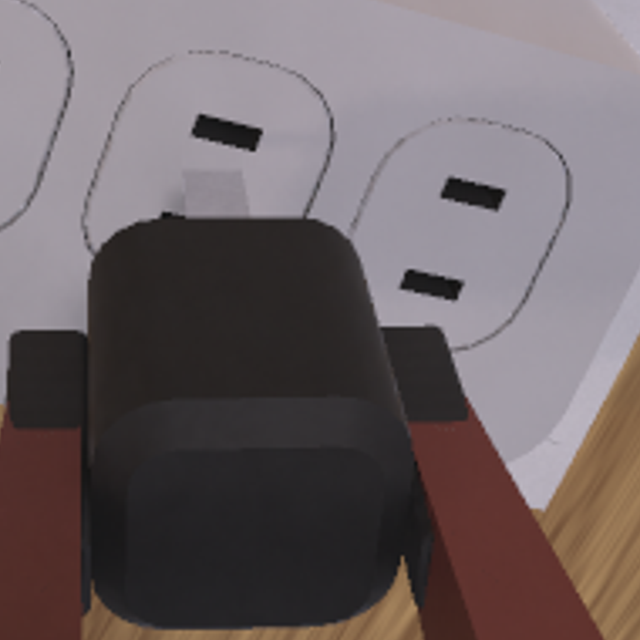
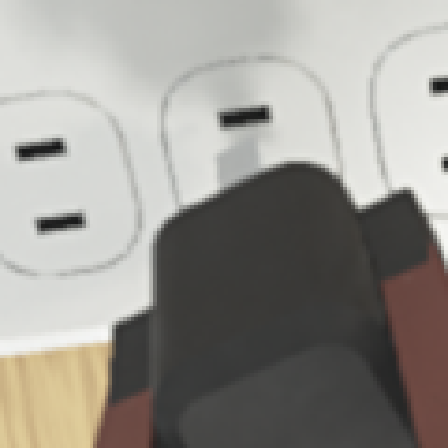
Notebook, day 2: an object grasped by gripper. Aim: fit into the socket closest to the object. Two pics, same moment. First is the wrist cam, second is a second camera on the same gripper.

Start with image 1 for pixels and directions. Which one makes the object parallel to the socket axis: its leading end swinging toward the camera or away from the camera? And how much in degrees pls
Toward, 1.7 degrees

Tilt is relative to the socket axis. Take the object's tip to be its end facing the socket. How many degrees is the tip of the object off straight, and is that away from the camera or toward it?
1.7°, away from the camera

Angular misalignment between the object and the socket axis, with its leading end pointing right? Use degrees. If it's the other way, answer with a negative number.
2.8

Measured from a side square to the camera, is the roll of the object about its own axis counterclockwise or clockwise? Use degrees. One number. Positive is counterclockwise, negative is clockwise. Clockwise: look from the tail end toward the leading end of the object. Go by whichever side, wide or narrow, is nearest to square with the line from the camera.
-9.1

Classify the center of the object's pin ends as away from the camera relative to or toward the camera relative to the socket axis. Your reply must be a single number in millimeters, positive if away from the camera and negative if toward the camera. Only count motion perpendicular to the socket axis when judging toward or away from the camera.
0.2

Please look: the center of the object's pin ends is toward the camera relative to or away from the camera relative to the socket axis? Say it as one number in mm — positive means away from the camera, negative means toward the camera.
0.2

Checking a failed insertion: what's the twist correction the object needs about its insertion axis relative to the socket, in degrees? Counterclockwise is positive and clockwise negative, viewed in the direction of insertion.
-17.2°

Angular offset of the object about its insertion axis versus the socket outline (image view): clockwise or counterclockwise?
counterclockwise
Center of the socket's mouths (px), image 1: (208, 181)
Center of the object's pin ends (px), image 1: (209, 227)
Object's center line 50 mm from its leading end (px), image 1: (250, 523)
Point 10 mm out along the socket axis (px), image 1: (219, 226)
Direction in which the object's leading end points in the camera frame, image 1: [0.00, -0.36, 0.93]
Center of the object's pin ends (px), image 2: (258, 183)
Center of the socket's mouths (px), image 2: (252, 155)
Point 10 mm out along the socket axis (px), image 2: (253, 190)
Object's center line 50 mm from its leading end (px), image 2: (295, 425)
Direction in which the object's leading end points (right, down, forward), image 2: [0.00, -0.36, 0.93]
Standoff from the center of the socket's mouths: 9.5 mm
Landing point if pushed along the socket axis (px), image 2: (257, 150)
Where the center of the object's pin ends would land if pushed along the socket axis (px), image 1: (198, 185)

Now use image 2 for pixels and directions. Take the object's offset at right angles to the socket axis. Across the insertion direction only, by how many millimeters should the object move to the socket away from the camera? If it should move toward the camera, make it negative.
+0.8 mm

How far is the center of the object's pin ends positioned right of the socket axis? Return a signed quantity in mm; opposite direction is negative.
0.8
